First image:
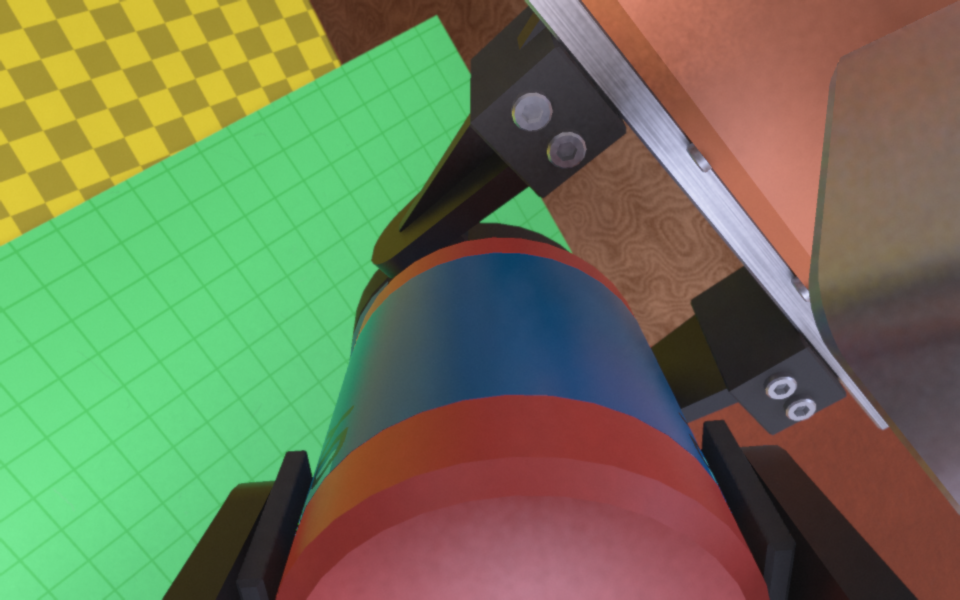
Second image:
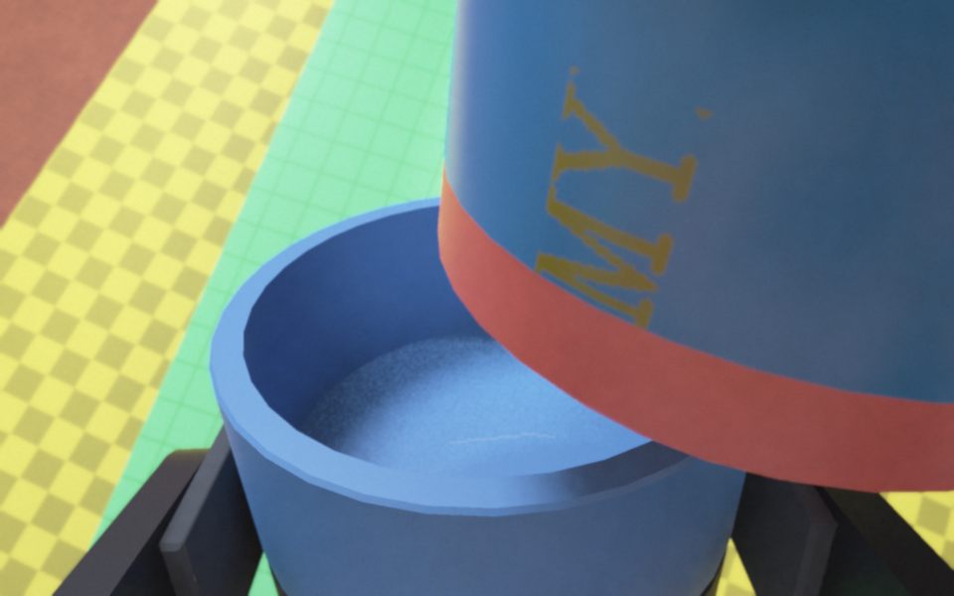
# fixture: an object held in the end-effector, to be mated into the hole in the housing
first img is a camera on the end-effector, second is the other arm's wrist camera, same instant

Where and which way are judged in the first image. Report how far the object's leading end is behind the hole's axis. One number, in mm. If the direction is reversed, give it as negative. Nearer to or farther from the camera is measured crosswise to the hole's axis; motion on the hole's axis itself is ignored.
-24.2
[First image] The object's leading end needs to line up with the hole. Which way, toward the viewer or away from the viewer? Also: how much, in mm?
24.2 mm away
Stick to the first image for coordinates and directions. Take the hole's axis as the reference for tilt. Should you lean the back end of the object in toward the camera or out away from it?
away
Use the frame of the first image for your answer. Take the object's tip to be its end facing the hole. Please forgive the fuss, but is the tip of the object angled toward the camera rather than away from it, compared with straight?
No
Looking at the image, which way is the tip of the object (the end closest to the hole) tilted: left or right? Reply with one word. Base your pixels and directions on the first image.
right
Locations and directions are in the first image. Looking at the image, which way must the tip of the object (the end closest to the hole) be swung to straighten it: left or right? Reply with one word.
left
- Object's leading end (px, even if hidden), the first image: [498, 367]
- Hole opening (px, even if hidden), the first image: [493, 433]
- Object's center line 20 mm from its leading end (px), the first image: [504, 446]
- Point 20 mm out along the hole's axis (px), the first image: [505, 517]
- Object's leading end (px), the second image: [724, 278]
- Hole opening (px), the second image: [487, 299]
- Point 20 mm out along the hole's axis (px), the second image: [480, 112]
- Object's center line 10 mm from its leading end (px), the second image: [769, 157]
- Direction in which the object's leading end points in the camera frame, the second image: [-0.10, 0.82, 0.56]
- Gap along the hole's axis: 11.3 mm
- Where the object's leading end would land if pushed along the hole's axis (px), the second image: [704, 391]
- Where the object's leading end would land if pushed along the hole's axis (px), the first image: [491, 327]
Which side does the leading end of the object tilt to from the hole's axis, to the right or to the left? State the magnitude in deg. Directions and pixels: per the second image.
8 deg left
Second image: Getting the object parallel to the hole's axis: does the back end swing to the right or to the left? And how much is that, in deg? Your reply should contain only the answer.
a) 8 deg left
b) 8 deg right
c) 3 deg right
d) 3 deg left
a
